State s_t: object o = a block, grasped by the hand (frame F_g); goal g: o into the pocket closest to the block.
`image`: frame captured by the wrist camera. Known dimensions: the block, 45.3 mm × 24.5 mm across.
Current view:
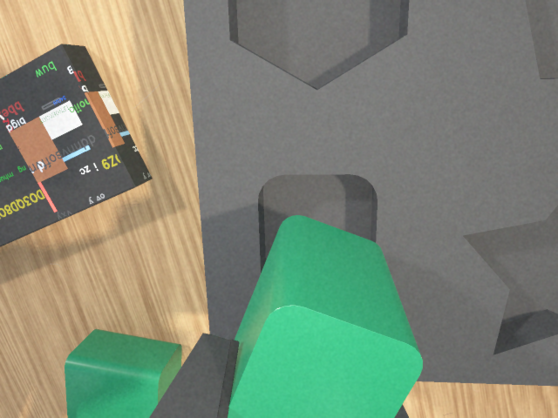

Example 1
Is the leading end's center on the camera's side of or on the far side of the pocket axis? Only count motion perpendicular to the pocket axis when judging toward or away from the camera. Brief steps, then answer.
Leading end at [301, 310], pocket at [317, 268]
Gap along the axis ≈ 15.7 mm
Pushed straight in, it lands at [303, 282]
Its miss has a component of 14.1 px away from the camera
Scale that way ≈ 3.4 px/mm
Offset = 14.1 / 3.4 = 4.1 mm
Answer: Far side

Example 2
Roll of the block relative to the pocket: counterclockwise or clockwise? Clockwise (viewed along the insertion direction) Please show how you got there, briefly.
Across its leading end, its midline runs from [252, 293] to [348, 327]
Matched to the pocket, that would run from [250, 310] to [353, 311]
So it's rolled about 22° clockwise
Answer: Clockwise

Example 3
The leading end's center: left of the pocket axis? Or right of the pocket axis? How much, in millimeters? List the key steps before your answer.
Leading end at [301, 310], pocket at [317, 268]
Gap along the axis ≈ 15.7 mm
Pushed straight in, it lands at [303, 282]
Its miss has a component of 12.9 px left
Scale that way ≈ 3.73 px/mm
Offset = 12.9 / 3.73 = 3.5 mm
Answer: Left, 3.5 mm

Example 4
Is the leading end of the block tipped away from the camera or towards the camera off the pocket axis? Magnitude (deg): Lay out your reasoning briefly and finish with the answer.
If it were straight, the block would be seen about 29° from end-on
It's seen about 32° from end-on
Its tail end leans 32 - 29 = 3° away from the camera, so its leading end points towards the camera
Answer: Towards, 3°

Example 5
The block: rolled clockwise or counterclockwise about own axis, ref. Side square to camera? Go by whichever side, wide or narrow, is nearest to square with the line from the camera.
Clockwise

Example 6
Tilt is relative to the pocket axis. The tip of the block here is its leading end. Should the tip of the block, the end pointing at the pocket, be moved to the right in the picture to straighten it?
Yes

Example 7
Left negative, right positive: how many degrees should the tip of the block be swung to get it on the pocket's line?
2°
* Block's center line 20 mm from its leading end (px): [300, 366]
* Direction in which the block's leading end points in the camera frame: [0.06, -0.34, 0.94]
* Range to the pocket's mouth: 12.2 cm
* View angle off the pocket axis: 24°
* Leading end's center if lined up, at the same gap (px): [316, 295]
